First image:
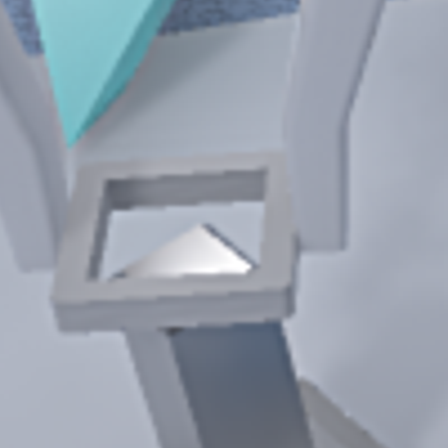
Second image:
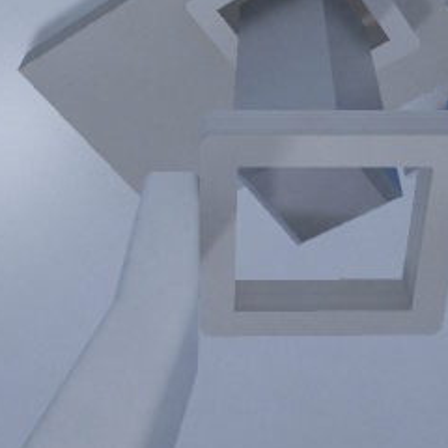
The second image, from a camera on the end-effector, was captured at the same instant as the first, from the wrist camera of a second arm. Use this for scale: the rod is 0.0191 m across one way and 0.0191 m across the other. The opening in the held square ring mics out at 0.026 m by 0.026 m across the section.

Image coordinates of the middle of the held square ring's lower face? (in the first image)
x=184, y=254

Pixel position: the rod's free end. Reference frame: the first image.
x=185, y=268

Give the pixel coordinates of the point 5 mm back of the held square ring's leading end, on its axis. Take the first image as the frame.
x=180, y=228

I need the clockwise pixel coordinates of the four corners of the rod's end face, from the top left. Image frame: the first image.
x=120, y=270, x=200, y=224, x=251, y=267, x=169, y=315

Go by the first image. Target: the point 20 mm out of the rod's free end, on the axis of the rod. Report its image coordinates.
x=157, y=167

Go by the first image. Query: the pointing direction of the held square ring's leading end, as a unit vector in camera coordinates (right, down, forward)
[0.02, 0.79, 0.61]

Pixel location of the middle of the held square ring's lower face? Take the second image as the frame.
x=323, y=213

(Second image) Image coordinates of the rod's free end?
x=317, y=190

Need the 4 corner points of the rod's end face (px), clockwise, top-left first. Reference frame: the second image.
x=246, y=179, x=333, y=134, x=386, y=202, x=302, y=242

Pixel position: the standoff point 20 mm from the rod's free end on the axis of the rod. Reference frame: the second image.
x=325, y=299

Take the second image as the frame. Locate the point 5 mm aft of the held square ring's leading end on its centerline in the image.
x=328, y=237

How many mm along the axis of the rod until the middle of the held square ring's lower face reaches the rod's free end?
4 mm

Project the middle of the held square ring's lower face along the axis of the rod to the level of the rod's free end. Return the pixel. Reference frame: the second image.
x=321, y=196

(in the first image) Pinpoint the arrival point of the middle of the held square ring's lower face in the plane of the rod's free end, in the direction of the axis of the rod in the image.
x=189, y=272

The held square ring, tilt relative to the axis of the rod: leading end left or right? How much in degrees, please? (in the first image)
Left, 4°

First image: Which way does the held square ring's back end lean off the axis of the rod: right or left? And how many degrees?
Right, 4°

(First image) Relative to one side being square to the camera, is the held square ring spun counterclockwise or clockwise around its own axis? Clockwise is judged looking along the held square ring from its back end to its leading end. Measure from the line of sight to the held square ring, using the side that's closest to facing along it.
Clockwise

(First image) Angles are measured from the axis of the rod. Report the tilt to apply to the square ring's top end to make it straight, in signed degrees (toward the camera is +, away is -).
+2°

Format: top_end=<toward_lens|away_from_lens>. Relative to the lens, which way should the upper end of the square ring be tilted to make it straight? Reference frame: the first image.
top_end=toward_lens

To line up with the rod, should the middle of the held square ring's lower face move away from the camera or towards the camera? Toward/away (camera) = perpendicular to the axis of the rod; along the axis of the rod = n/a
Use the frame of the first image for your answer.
Away

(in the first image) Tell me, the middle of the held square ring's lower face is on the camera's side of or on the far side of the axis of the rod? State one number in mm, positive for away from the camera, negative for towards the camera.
-1

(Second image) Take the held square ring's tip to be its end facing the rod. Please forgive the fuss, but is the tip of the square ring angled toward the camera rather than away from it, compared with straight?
No

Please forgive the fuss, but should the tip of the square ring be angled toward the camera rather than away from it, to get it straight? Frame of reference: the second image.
Yes
